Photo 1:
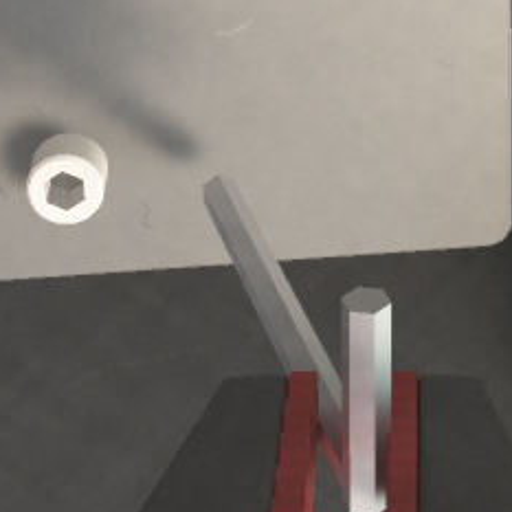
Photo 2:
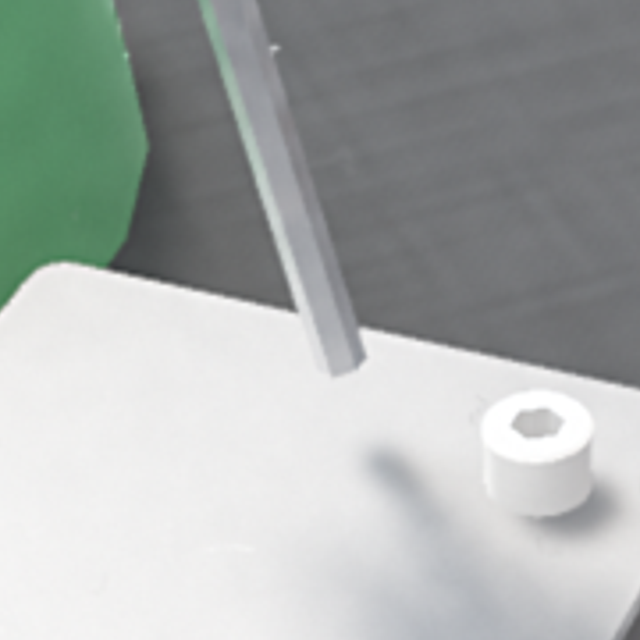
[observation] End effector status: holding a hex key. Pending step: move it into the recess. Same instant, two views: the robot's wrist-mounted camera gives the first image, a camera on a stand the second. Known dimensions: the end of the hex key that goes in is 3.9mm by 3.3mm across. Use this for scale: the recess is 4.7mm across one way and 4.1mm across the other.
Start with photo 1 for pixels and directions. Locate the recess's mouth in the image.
(64, 191)
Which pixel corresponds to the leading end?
(218, 189)
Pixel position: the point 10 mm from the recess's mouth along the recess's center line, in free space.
(54, 238)
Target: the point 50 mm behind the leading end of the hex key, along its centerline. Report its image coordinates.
(373, 494)
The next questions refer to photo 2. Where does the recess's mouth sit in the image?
(537, 423)
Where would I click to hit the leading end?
(343, 366)
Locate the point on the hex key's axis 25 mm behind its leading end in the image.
(248, 66)
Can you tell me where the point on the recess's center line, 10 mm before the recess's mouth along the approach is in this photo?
(533, 314)
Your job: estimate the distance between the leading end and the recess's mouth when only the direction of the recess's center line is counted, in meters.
0.0006 m
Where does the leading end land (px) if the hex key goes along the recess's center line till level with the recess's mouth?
(344, 372)
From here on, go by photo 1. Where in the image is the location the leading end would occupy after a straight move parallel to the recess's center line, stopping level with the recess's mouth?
(218, 187)
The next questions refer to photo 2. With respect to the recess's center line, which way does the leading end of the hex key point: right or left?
Right
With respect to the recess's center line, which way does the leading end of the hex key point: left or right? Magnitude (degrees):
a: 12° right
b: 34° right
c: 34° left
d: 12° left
a
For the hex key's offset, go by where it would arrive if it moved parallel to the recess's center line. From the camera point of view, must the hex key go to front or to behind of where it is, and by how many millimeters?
To front, 7.3 mm
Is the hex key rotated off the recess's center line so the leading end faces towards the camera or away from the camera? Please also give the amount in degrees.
Towards, 9°
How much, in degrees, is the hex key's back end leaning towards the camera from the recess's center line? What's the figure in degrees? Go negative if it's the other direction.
-9
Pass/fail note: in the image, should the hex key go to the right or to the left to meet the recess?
To the right
